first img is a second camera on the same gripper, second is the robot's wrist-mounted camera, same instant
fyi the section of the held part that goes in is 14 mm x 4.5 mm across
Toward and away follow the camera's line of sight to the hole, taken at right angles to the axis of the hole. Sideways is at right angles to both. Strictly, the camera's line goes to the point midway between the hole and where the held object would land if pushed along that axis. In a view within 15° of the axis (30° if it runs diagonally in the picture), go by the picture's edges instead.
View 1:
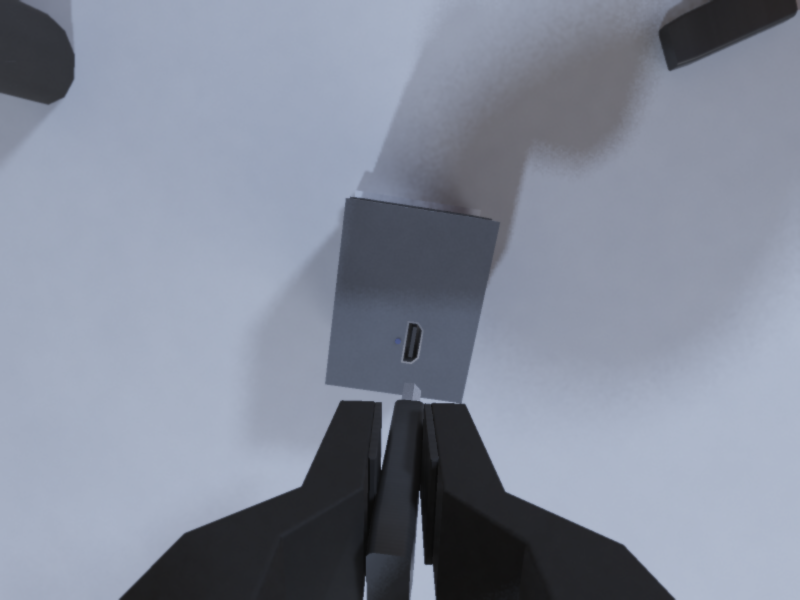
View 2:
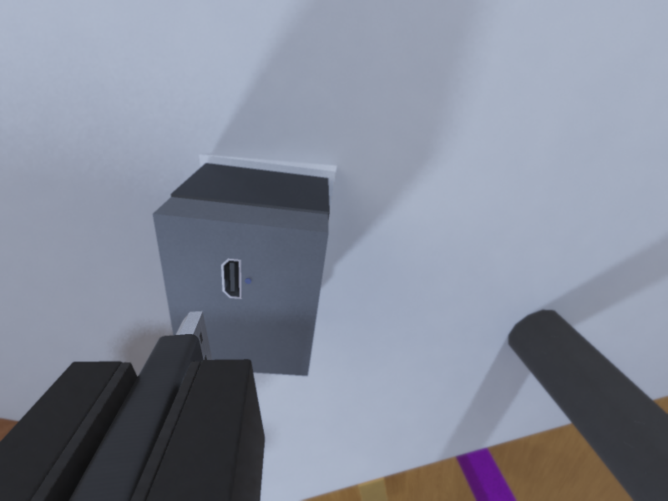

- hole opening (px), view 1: [412, 343]
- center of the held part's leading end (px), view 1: [412, 404]
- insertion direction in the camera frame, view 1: [0.01, -0.25, 0.97]
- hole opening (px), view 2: [231, 279]
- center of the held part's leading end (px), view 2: [197, 337]
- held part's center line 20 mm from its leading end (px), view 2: [167, 414]
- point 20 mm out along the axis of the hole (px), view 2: [212, 324]
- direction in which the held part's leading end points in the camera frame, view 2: [-0.13, -0.41, 0.90]
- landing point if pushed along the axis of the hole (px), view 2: [231, 262]
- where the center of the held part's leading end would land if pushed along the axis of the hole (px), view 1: [409, 359]

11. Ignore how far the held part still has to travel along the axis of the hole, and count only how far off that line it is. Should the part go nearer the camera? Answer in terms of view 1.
Yes

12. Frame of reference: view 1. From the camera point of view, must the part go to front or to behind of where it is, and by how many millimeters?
To front, 6.1 mm

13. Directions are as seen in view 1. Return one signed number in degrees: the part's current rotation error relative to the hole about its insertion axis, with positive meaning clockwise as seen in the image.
-7

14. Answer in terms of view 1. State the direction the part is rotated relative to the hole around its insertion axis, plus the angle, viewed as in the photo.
counterclockwise, 7°

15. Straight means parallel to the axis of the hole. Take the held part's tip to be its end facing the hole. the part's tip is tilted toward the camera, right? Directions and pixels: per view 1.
yes

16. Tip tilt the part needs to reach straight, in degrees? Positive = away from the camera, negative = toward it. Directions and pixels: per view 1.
+6°

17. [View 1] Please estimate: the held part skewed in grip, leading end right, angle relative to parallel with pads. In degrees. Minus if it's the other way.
6

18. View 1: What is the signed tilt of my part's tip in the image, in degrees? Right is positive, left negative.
6°

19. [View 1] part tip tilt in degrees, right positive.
6

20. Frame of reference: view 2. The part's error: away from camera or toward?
Toward the camera.
